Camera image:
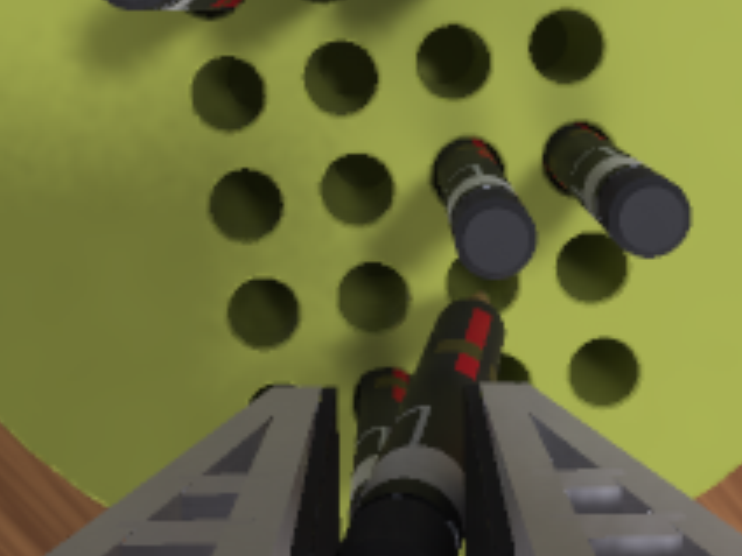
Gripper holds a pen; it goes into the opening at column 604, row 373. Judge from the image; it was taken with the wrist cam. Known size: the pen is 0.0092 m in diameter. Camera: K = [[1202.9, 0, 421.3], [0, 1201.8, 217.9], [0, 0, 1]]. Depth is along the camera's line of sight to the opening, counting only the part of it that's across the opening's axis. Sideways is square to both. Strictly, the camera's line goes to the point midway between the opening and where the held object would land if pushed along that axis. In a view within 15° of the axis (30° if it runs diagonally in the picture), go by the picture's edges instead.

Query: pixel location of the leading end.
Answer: (482,292)

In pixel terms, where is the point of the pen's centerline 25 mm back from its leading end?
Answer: (467,340)

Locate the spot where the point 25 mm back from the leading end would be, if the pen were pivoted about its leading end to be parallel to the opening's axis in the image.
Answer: (496,338)

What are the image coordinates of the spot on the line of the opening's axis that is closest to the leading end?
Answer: (615,393)

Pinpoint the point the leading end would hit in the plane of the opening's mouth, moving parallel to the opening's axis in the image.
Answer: (477,277)

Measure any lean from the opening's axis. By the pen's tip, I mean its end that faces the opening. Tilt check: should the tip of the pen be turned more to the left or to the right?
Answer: left

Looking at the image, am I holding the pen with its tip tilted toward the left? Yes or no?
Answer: No

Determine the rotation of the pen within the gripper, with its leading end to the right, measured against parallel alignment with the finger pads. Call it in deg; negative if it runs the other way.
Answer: 8

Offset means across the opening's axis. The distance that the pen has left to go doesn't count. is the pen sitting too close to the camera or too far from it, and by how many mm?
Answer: too close to the camera, 22 mm

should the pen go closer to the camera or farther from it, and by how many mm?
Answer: farther from the camera, 22 mm
